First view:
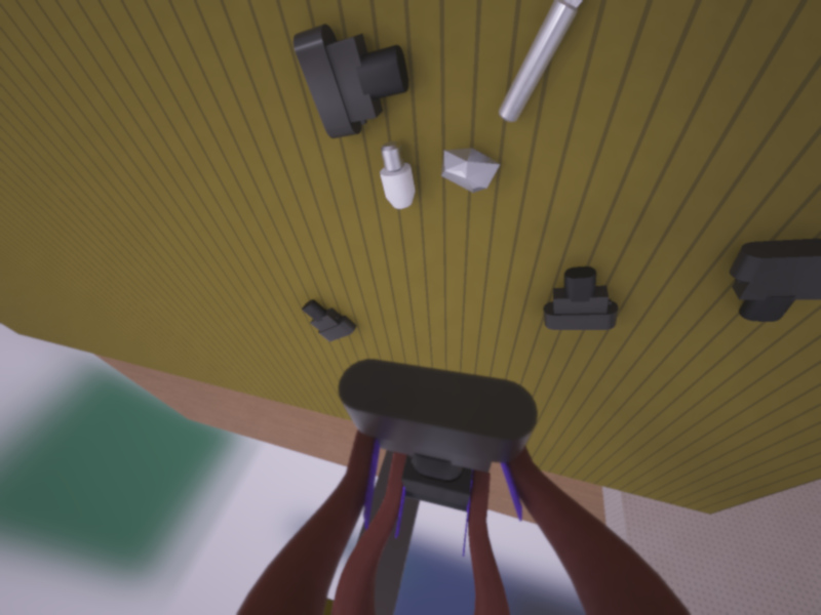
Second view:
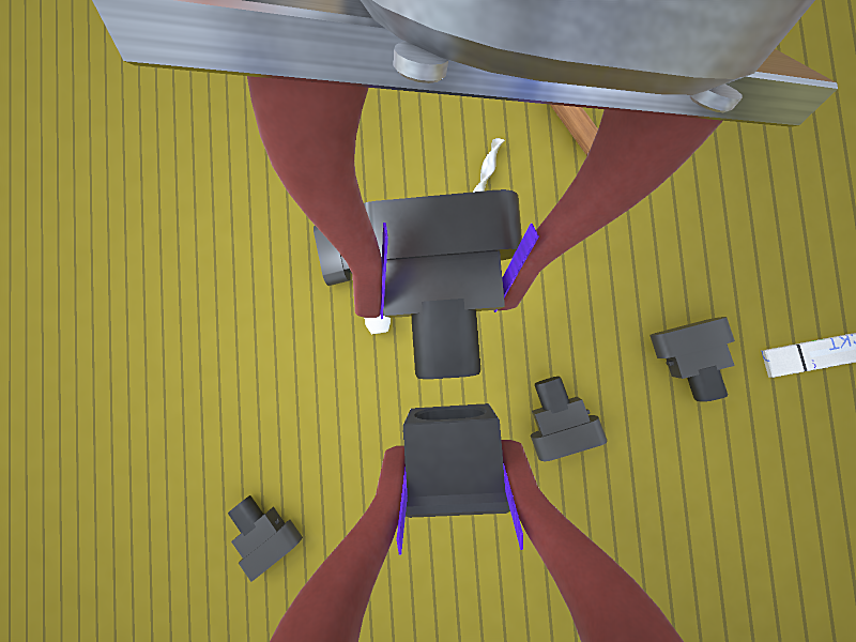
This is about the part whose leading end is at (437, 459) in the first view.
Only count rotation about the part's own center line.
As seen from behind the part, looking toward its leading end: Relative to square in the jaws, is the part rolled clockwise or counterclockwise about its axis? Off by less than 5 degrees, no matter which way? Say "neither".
Clockwise

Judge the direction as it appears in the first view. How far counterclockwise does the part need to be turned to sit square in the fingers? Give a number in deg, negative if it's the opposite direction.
15.1
